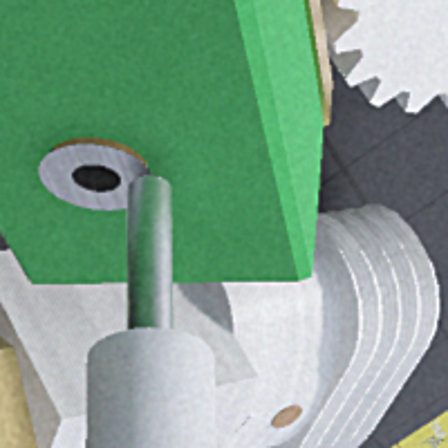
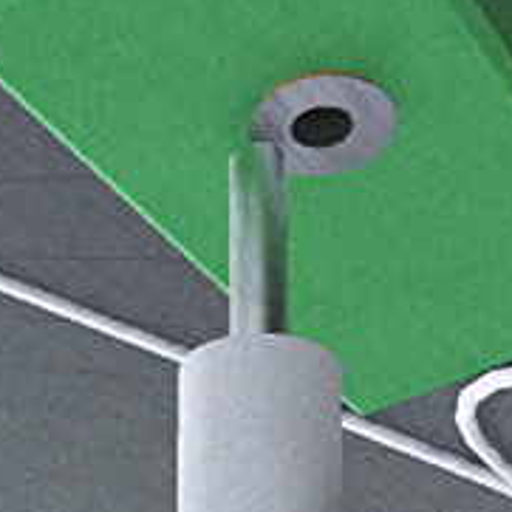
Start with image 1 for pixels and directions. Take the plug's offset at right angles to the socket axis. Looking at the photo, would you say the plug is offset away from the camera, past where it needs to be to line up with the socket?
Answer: No

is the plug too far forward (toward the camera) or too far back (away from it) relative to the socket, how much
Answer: too far forward, 0.8 mm

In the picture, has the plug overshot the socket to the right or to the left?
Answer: It has overshot to the right.

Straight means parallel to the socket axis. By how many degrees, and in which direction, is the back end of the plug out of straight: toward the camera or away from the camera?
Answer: 3°, toward the camera

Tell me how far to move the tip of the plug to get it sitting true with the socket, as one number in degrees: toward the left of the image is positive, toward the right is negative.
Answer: -6°

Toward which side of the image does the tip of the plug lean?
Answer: Left
